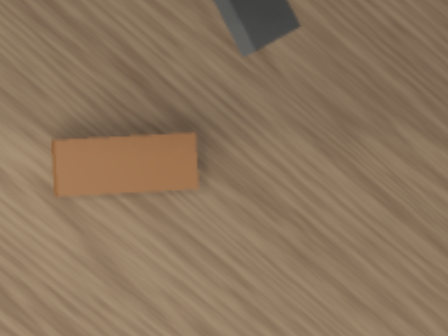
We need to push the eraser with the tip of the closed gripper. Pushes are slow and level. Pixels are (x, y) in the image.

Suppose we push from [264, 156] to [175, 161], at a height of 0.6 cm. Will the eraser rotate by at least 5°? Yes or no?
No
